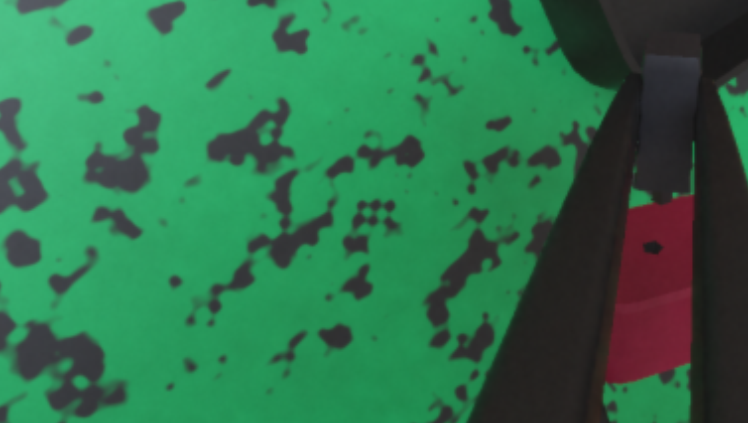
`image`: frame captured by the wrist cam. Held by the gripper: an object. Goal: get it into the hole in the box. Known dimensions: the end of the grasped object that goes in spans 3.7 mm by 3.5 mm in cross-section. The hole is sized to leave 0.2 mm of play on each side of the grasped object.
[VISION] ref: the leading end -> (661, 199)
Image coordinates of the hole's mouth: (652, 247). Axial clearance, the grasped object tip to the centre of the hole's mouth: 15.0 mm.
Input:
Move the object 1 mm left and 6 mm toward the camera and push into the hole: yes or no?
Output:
No. That move goes the wrong way. Turn the object 27° counterclockwise, as seen from its rear end. Shift the object 1 mm left and 6 mm away from the camera. Then slide it straight in.

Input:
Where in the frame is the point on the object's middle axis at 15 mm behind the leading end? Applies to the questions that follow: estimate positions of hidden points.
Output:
(667, 123)

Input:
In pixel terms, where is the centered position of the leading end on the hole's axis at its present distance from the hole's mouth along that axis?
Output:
(657, 178)

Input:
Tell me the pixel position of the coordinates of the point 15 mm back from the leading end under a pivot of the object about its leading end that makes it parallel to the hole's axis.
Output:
(667, 124)
